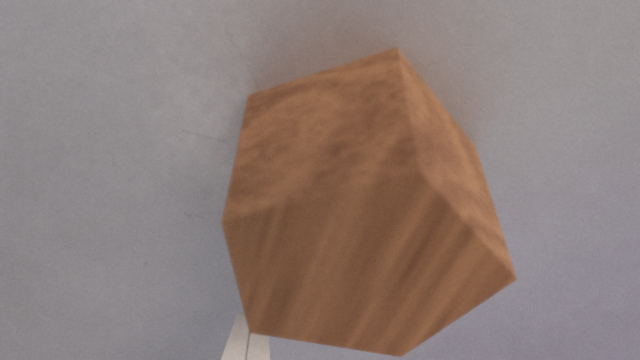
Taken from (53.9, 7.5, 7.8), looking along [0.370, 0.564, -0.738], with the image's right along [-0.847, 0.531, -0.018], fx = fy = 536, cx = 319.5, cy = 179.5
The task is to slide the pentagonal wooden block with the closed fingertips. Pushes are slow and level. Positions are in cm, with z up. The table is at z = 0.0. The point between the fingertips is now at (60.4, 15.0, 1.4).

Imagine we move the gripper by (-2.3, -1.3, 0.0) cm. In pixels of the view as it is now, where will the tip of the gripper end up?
(312, 249)

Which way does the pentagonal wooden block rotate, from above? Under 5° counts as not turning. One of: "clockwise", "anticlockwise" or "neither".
neither
